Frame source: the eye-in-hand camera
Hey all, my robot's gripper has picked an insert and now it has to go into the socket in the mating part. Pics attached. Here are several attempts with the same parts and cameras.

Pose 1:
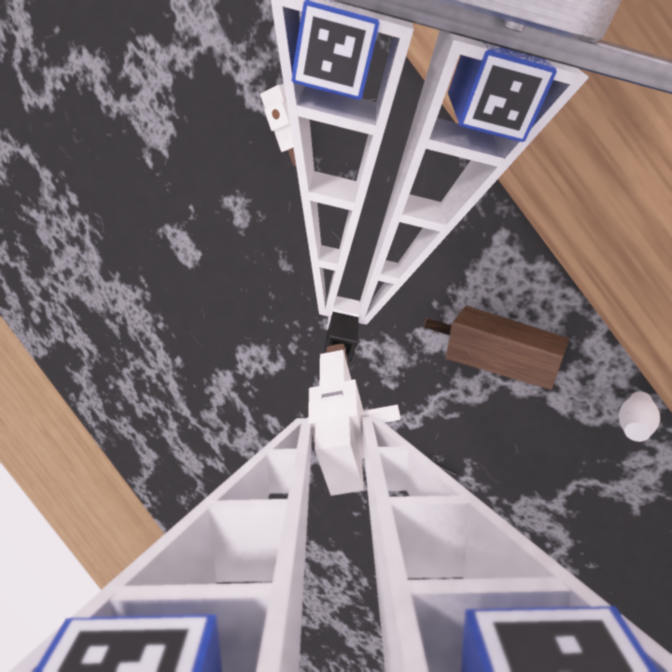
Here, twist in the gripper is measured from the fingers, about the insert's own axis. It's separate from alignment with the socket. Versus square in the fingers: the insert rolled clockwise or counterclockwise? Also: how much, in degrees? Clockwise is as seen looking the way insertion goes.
Counterclockwise, 12°

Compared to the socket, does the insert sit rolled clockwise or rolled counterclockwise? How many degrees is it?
Counterclockwise, 26°

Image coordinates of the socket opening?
[340, 349]

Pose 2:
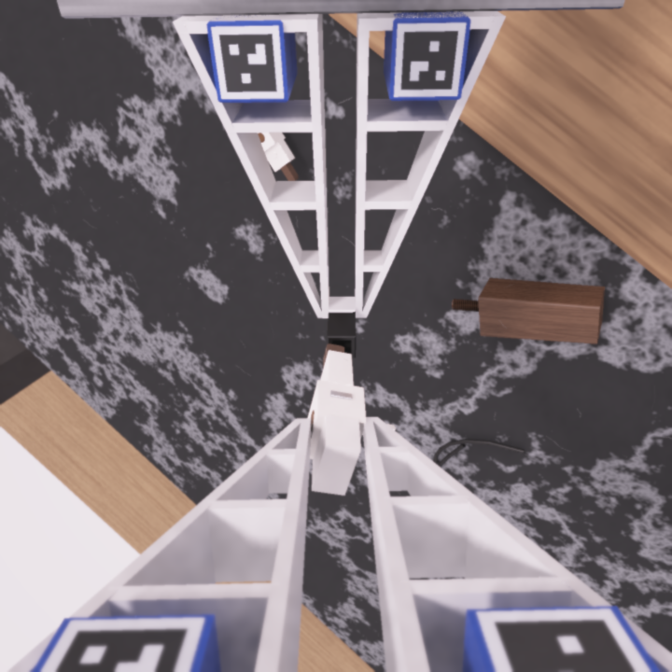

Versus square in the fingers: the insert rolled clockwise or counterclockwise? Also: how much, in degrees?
Clockwise, 14°

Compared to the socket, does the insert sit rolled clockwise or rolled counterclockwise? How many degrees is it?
Clockwise, 14°

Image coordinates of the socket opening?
[341, 347]

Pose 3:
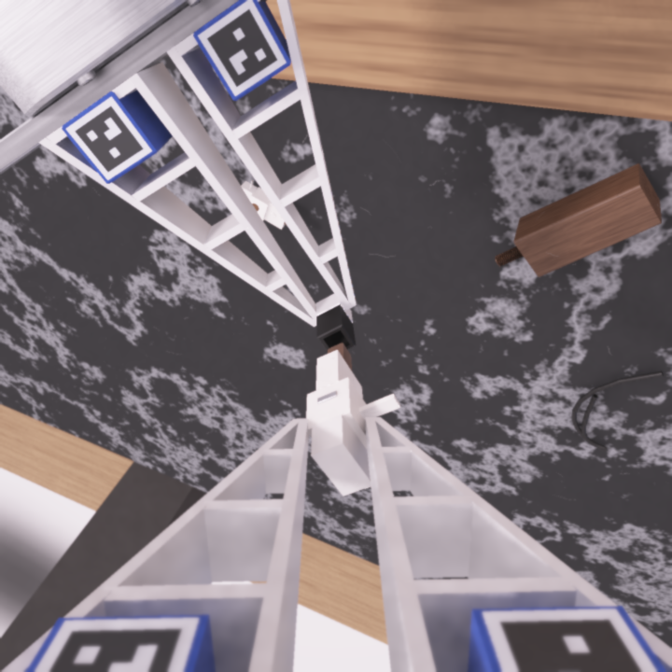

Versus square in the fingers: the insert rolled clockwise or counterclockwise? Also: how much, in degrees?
Counterclockwise, 27°

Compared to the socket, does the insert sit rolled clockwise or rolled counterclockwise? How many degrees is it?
Clockwise, 1°

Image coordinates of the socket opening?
[336, 341]

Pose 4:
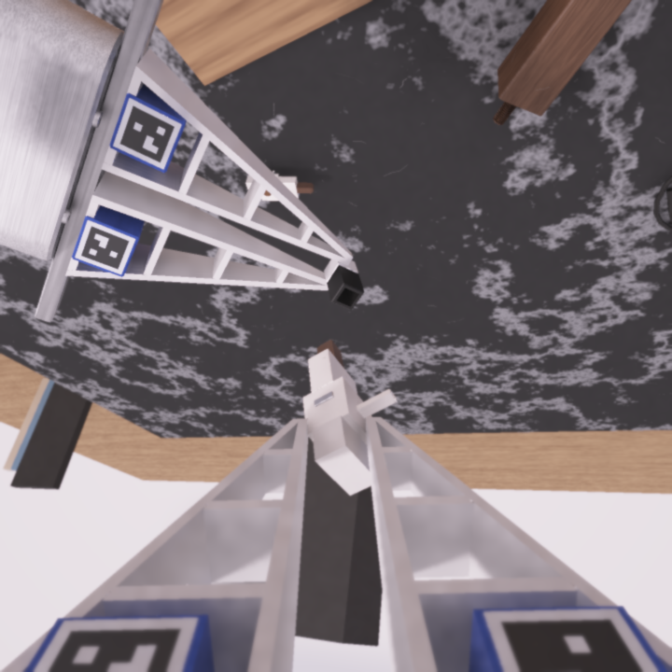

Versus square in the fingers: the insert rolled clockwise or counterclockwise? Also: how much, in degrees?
Counterclockwise, 30°

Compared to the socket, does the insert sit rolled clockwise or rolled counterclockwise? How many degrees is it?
Clockwise, 28°

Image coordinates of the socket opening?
[347, 297]

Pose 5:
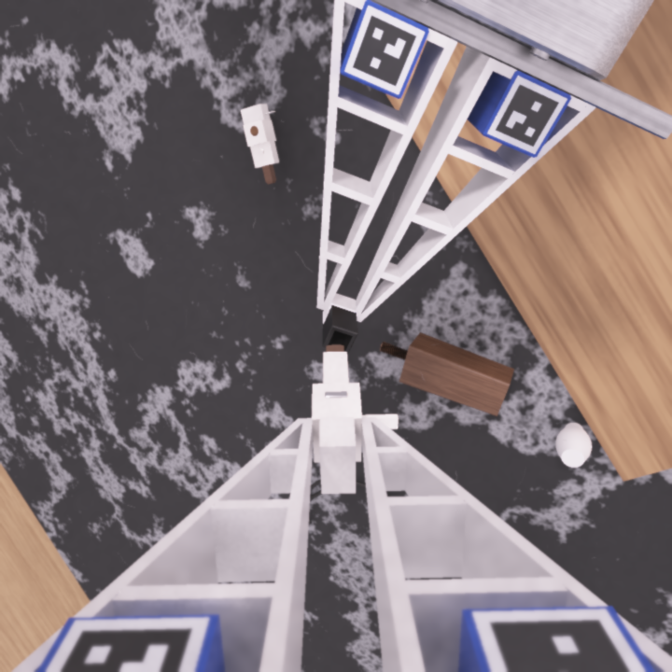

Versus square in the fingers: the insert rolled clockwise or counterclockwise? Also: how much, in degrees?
0°

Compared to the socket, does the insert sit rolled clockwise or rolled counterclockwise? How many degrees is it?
Counterclockwise, 22°

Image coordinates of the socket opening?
[340, 340]

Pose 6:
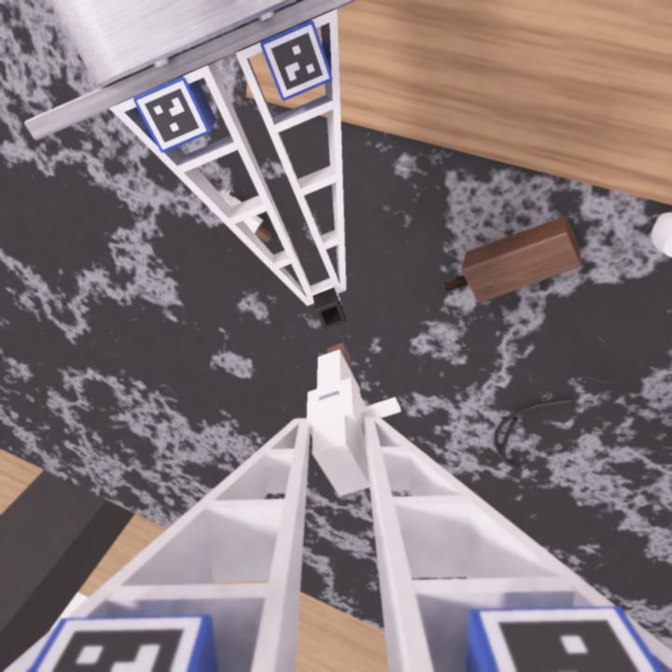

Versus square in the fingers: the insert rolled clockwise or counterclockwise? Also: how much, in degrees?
Counterclockwise, 22°

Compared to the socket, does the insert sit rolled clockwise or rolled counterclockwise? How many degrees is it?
Counterclockwise, 3°

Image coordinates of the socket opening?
[331, 315]

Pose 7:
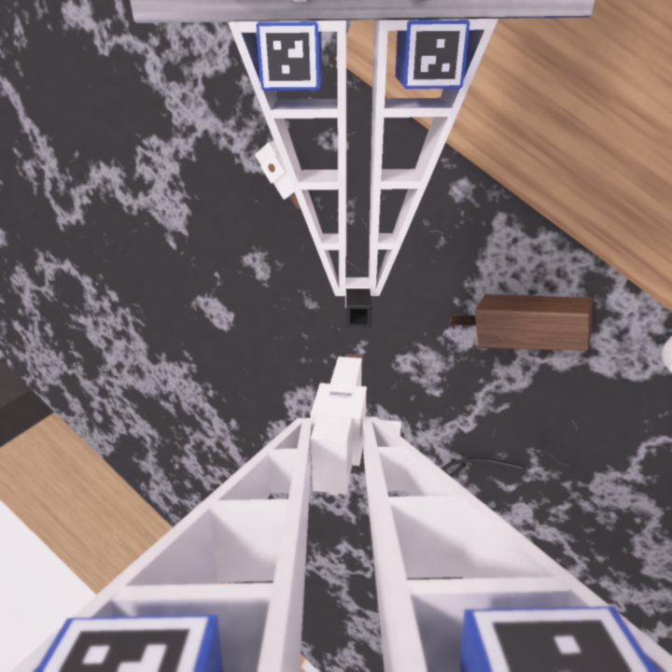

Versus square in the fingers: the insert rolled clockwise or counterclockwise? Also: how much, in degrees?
0°

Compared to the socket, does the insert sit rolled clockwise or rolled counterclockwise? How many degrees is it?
0°

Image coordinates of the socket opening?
[358, 316]

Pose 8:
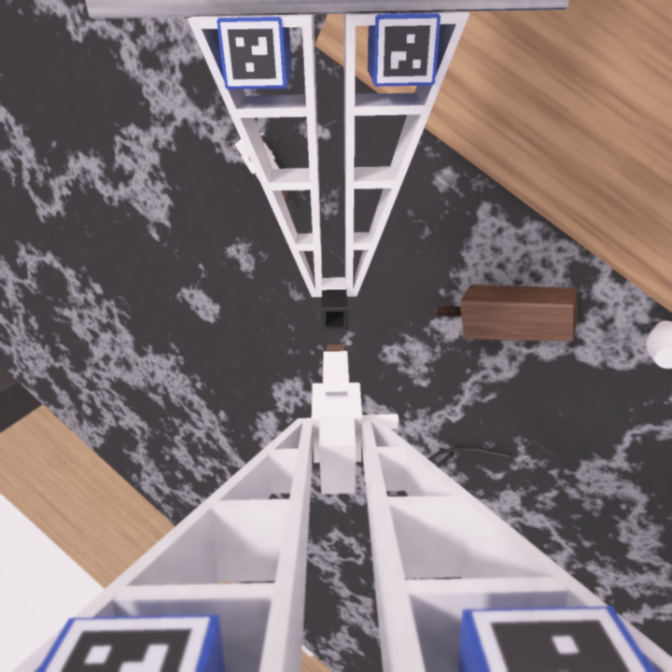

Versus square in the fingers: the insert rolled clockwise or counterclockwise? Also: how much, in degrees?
0°

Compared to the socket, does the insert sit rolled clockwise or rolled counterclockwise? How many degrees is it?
0°

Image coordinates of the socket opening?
[334, 319]
